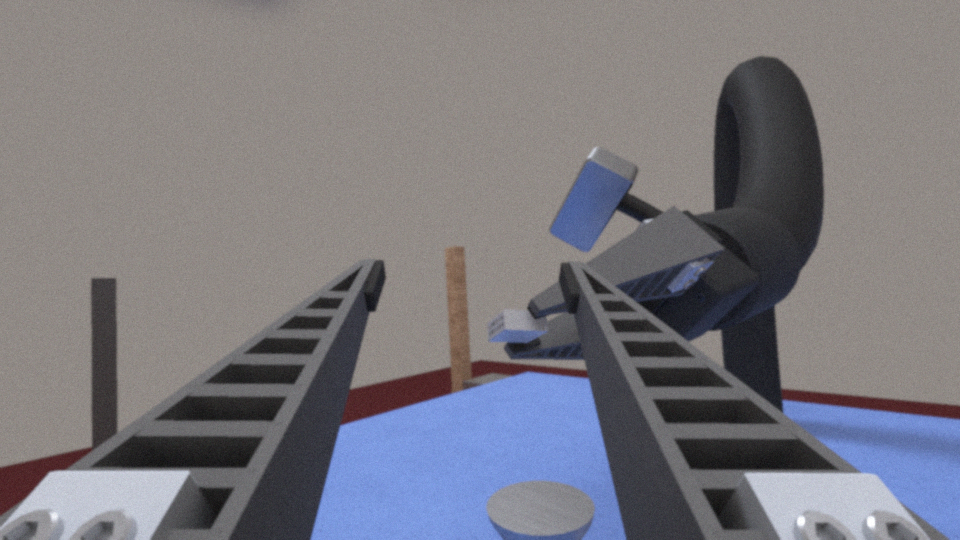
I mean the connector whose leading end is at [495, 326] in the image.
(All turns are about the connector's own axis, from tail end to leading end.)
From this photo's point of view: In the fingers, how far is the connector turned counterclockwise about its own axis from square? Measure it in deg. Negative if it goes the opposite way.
-22
